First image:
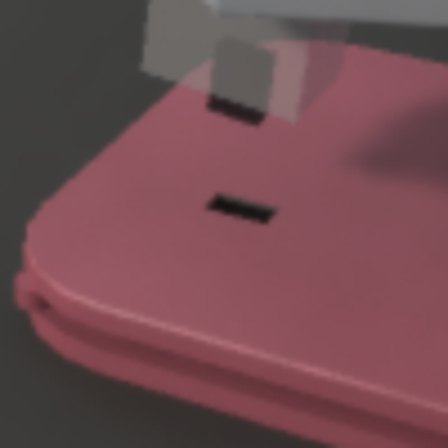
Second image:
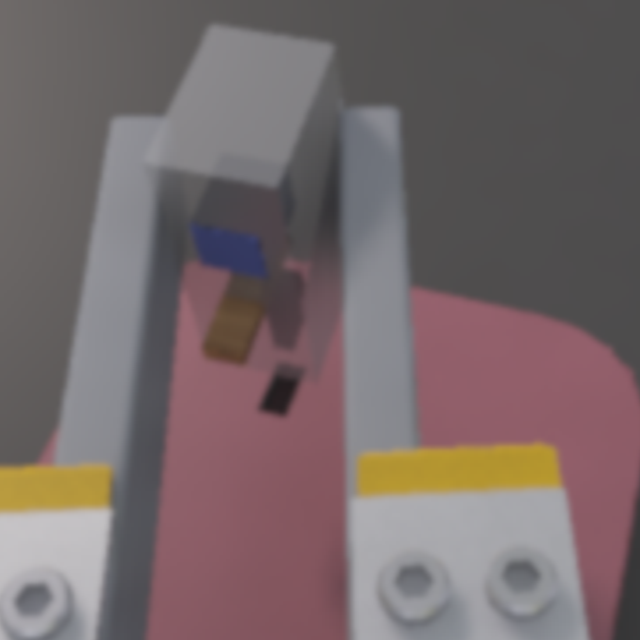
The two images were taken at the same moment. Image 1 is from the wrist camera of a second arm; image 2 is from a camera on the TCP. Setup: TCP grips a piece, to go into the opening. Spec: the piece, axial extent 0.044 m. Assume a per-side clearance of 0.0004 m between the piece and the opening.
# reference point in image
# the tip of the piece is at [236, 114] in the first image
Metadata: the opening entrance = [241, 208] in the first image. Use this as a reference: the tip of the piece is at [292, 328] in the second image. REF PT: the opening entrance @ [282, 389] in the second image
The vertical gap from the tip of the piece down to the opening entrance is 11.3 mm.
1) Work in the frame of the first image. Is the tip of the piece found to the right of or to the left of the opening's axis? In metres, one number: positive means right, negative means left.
-0.0009

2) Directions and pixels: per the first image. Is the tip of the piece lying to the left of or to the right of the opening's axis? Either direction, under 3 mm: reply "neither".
neither

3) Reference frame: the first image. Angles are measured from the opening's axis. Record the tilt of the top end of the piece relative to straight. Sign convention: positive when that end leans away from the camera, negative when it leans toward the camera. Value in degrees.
-3°

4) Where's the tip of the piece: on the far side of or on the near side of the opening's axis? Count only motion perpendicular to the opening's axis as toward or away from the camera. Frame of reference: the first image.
Far side

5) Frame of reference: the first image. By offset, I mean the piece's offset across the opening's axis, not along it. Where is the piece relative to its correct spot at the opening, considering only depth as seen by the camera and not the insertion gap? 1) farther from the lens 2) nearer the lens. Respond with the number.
1

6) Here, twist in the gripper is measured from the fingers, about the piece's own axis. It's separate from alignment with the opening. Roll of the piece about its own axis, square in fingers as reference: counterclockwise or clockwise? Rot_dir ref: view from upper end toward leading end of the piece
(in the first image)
Clockwise
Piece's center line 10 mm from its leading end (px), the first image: [247, 38]
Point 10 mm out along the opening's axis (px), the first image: [243, 133]
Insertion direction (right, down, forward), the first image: [0.02, 0.88, 0.48]
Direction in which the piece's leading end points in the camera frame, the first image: [-0.08, 0.84, 0.53]
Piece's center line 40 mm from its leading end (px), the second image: [247, 125]
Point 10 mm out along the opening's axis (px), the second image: [276, 342]
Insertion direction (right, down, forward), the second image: [0.01, 0.72, 0.69]
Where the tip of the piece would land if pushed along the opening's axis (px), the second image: [298, 381]
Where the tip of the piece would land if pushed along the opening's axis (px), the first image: [234, 198]
